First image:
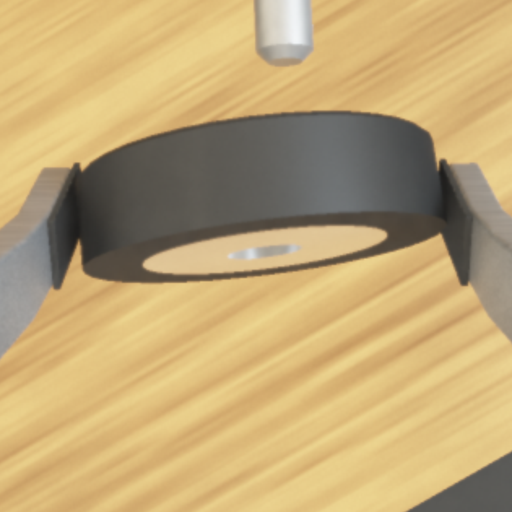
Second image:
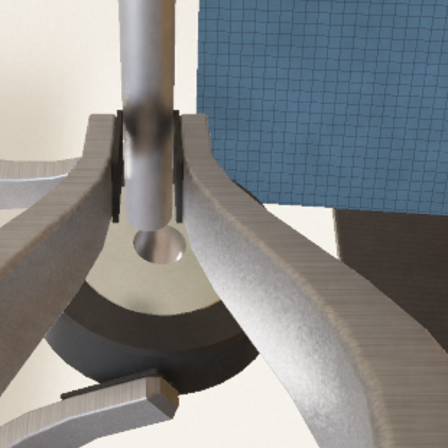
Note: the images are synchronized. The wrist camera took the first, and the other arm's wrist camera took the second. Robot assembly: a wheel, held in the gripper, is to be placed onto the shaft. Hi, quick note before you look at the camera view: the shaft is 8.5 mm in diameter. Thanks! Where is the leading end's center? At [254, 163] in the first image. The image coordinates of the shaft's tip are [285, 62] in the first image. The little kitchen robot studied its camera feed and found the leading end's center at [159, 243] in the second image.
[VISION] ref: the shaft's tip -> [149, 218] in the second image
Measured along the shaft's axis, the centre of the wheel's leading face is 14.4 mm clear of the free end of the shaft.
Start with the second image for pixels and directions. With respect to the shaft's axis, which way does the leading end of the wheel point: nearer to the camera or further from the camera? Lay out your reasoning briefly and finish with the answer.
Leading end at [159, 243]
10 mm back along its center line: [155, 276]
If it were straight, that would be at [159, 273]
The difference has a component of 3.3 px nearer to the camera
At about 4.06 px/mm, that's 3.3 / 4.06 = 0.8 mm
Its back end leans asin(0.8 / 10) = 5° that way, so its leading end points further from the camera
Answer: Further

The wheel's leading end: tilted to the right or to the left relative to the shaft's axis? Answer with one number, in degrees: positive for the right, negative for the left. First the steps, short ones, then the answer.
Leading end at [159, 243]
10 mm back along its center line: [155, 276]
If it were straight, that would be at [159, 273]
The difference has a component of 4.0 px to the left
At about 4.85 px/mm, that's 4.0 / 4.85 = 0.8 mm
Its back end leans asin(0.8 / 10) = 5° that way, so its leading end points to the right
Answer: 5

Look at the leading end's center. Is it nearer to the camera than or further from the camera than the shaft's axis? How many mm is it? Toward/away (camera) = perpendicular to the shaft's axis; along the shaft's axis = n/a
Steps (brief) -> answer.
The second image: leading end at [159, 243], shaft at [149, 218]
The first image: leading end at [254, 163], shaft at [285, 62]
Let g be the gap along the axis, d the offset away from the second image's camera, and s the offset to the right in the second image
s ≈ 2.0 mm
In the second image it looks 5.0 mm out along the axis: 0.62 g - 0.78 d + 0.01 s = 5.0
In the first image it looks 14.4 mm out along the axis: 0.97 g - 0.01 d + 0.25 s = 14.4
Solving: g = 14.4 mm, d = 5.0 mm
Answer: Further, 5.0 mm
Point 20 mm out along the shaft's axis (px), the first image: [291, 198]
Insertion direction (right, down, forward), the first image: [-0.04, -0.99, 0.16]
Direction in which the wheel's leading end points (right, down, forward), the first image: [-0.12, -0.96, 0.24]
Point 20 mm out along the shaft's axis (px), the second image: [149, 281]
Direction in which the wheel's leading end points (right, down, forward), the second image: [0.08, -0.78, -0.62]
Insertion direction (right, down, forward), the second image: [0.00, -0.73, -0.68]
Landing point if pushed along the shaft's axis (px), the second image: [159, 196]
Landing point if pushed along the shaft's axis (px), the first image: [250, 67]

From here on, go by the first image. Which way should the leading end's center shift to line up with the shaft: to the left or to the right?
Right

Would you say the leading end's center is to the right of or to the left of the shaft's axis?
Left

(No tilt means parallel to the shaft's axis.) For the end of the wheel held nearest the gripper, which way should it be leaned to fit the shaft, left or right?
left
